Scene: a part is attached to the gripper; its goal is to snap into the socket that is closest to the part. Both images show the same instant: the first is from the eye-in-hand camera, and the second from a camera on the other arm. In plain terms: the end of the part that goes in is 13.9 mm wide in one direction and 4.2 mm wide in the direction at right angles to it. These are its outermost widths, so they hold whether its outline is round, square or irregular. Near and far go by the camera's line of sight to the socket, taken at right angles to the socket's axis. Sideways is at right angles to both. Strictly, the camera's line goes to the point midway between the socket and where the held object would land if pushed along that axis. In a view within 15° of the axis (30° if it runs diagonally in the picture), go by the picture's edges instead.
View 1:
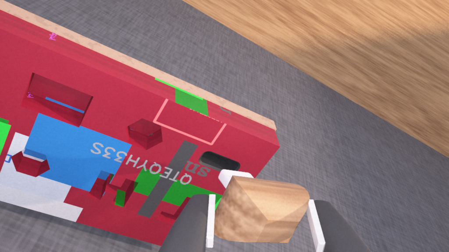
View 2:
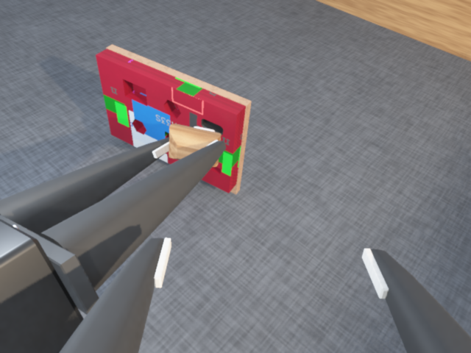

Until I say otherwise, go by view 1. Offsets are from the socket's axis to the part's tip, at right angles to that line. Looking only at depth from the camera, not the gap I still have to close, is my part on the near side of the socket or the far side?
It's on the near side.

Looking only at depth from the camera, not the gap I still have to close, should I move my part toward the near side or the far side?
Toward the far side.

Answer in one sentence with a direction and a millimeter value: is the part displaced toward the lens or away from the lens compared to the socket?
It is displaced 3.5 mm toward the lens.

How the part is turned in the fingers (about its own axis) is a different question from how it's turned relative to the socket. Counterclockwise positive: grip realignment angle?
+22°

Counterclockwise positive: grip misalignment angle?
-22°

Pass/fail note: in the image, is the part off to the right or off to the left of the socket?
Off to the right

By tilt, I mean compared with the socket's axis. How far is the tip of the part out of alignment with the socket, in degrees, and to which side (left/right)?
20 degrees, left

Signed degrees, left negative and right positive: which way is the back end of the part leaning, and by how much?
+20°

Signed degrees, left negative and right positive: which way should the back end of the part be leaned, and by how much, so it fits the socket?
-20°
